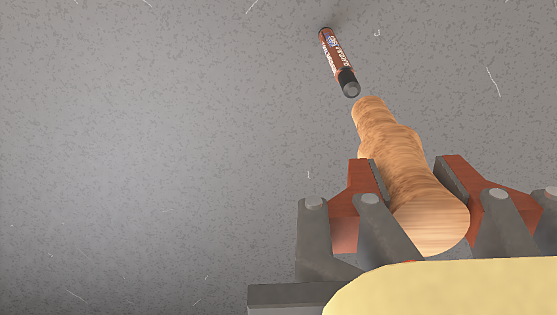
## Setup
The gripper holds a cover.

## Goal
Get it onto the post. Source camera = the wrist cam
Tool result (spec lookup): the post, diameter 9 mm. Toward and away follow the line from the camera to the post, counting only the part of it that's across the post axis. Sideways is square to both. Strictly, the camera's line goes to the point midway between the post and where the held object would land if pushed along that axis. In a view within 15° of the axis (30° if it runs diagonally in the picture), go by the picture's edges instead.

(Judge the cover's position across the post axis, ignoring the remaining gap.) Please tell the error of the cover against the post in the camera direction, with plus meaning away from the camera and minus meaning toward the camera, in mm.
-1.0 mm
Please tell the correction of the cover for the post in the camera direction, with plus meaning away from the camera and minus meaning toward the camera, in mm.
+1.0 mm
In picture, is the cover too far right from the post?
Yes
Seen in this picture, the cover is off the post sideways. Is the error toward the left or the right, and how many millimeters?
Toward the right, 2.6 mm
